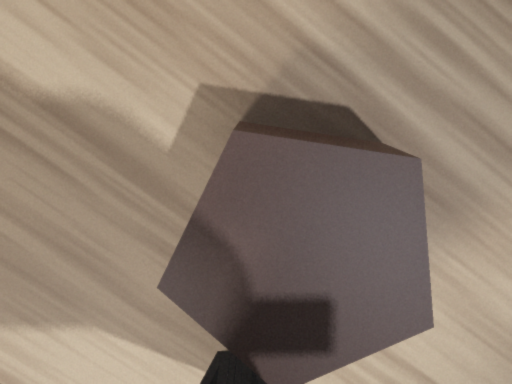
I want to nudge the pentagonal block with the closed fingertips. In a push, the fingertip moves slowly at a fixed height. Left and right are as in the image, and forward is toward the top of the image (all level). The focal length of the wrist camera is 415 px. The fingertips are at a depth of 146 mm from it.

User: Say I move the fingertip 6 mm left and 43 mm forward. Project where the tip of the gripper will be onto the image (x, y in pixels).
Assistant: (217, 254)

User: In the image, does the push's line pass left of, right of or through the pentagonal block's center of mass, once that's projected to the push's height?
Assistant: Left of it

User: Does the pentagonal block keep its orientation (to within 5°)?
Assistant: No.

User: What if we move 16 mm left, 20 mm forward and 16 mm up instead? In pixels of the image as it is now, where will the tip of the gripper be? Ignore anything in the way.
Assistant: (181, 347)
